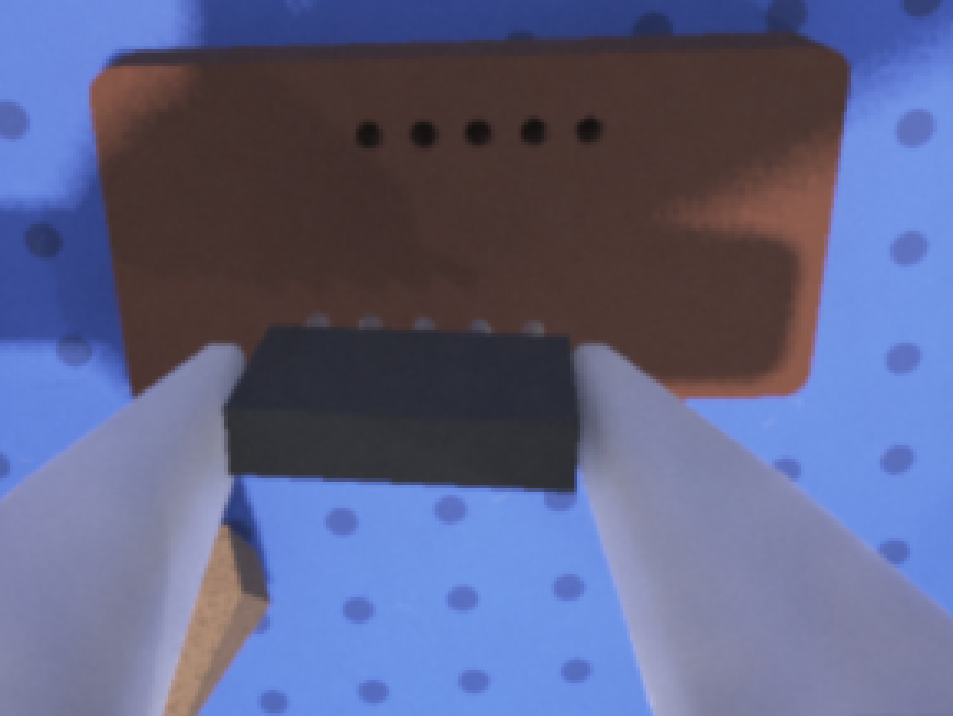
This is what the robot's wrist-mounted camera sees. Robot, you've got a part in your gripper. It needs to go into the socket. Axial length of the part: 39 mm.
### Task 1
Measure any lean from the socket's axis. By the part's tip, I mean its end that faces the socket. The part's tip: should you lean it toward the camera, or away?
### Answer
toward
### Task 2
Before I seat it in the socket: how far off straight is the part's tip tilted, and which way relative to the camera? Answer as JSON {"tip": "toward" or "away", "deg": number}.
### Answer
{"tip": "away", "deg": 3}
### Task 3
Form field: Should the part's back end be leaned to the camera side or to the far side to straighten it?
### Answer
The back end should be leaned 3° to the far side.
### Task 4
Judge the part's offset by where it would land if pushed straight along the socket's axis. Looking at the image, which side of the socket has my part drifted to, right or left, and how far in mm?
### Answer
Left, 11.2 mm
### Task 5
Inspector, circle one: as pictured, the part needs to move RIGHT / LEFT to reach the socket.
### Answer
Right
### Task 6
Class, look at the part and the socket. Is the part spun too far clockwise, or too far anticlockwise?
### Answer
clockwise
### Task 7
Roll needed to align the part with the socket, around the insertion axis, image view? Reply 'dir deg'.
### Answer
ccw 2
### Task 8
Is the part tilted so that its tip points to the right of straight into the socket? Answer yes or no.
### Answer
yes
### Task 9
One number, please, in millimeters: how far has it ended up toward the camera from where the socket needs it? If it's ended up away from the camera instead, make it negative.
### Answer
-25.9 mm
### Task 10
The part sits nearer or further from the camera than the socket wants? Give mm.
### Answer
Further, 25.9 mm.
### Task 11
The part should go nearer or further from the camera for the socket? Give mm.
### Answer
Nearer, 25.9 mm.
